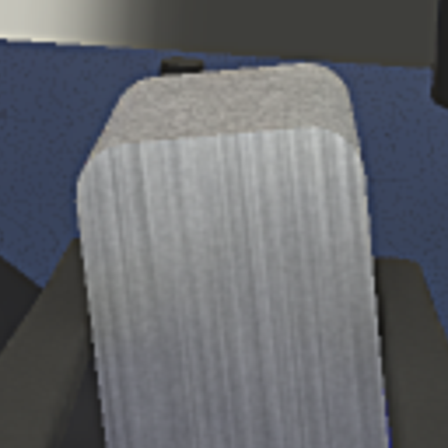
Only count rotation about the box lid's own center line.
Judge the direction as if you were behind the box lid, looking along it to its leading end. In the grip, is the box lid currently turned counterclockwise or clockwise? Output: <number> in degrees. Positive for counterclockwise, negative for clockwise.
10
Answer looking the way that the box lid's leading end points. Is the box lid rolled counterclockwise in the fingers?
yes
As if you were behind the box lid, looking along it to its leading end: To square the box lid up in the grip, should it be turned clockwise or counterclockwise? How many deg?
clockwise, 10 degrees
